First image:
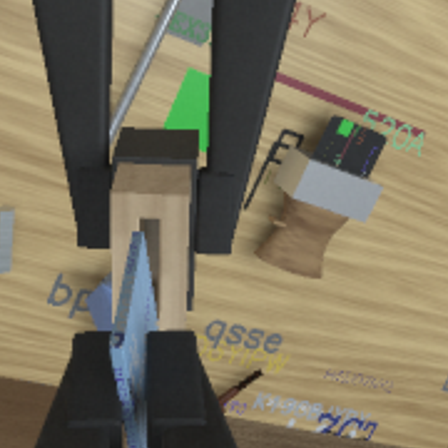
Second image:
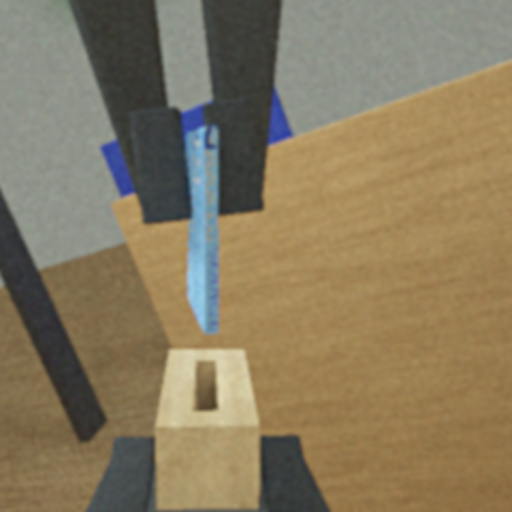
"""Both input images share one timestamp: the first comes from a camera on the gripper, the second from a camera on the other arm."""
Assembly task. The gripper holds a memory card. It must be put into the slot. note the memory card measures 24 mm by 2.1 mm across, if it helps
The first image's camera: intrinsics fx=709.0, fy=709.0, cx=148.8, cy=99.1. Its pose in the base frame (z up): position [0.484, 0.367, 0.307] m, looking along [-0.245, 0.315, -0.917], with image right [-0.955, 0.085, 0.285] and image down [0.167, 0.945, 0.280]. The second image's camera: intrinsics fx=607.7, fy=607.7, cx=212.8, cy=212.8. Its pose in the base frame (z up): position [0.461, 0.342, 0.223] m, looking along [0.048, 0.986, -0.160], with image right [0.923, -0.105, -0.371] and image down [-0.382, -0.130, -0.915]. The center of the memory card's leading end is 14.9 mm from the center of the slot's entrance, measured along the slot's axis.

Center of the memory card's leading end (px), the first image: (146, 284)
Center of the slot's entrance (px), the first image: (148, 271)
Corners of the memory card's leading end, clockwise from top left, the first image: (132, 231), (143, 230), (160, 334), (149, 334)
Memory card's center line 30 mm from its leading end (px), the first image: (129, 401)
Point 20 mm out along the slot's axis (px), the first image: (139, 333)
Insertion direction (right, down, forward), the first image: [0.09, -0.36, 0.93]
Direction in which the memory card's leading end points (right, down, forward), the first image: [0.09, -0.36, 0.93]
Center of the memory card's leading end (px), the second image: (201, 315)
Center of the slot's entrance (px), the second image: (207, 381)
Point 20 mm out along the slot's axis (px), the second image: (206, 277)
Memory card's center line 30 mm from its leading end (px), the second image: (200, 142)
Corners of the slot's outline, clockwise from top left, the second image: (197, 359), (216, 359), (219, 410), (194, 410)
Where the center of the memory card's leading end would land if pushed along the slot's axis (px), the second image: (202, 397)
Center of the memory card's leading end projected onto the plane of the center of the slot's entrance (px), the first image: (153, 242)
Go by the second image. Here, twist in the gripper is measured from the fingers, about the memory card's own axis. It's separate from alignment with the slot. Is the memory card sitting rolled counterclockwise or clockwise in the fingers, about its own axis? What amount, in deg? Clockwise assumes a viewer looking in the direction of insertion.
Counterclockwise, 7.8°
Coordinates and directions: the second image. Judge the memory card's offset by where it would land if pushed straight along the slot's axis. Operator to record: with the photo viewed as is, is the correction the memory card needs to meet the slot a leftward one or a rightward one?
Rightward
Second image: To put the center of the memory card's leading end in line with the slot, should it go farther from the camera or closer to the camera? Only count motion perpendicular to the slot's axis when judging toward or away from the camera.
Farther
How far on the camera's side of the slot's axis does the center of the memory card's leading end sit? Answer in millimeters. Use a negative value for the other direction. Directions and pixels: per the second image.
7.5
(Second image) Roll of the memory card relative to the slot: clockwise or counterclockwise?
Counterclockwise
